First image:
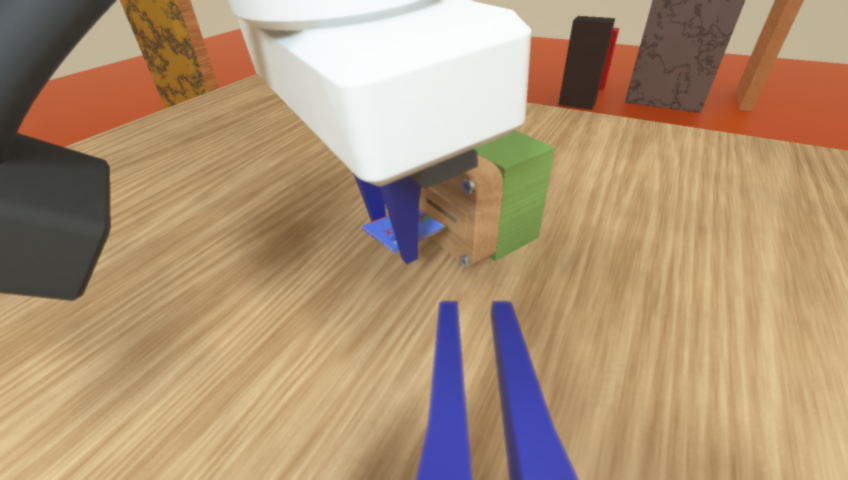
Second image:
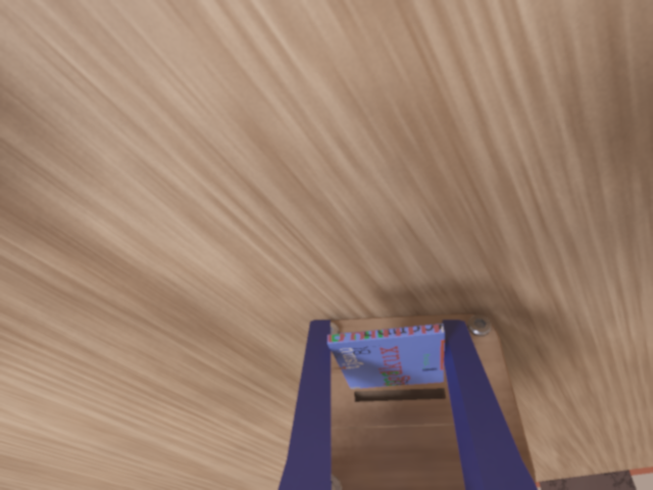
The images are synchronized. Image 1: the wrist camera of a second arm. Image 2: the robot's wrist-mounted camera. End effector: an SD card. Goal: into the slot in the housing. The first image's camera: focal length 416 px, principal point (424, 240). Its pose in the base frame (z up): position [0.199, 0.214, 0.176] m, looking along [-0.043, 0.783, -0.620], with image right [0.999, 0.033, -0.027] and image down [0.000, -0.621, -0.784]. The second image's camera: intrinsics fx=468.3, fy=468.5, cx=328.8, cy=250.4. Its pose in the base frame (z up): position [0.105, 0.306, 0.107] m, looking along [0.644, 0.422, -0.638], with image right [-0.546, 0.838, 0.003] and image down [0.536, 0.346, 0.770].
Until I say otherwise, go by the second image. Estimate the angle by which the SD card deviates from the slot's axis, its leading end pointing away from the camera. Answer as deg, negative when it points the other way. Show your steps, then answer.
Leading end at (396, 381)
30 mm back along its center line: (385, 337)
If it were straight, that would be at (399, 322)
The difference has a component of 15.6 px towards the camera
At about 4.15 px/mm, that's 15.6 / 4.15 = 3.8 mm
Its rear end leans asin(3.8 / 30) = 7° that way, so its leading end points away from the camera
Final answer: 7
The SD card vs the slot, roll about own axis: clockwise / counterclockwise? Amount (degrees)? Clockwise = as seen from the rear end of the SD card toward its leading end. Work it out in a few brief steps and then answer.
Across its leading end, its midline runs from (350, 385) to (442, 378)
Matched to the slot, that would run from (350, 385) to (442, 378)
So it's rolled about 0°
Final answer: 0 deg
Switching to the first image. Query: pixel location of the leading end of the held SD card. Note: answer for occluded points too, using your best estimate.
(428, 217)
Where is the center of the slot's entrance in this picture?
(440, 210)
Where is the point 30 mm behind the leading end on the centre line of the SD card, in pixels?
(380, 237)
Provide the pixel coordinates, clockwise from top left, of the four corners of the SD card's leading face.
(412, 205), (445, 225), (444, 229), (412, 209)
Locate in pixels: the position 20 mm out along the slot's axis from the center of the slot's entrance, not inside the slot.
(408, 224)
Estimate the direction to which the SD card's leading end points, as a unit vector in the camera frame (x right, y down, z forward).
[0.74, -0.35, 0.58]
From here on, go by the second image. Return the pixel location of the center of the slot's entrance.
(399, 395)
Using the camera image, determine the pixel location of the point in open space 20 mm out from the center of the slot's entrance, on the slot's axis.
(402, 362)
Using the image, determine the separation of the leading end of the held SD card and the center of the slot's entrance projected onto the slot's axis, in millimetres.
8.8 mm
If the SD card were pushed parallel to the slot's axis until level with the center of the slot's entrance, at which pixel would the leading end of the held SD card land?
(395, 395)
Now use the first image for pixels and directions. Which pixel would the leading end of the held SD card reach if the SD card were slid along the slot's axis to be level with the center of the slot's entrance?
(442, 211)
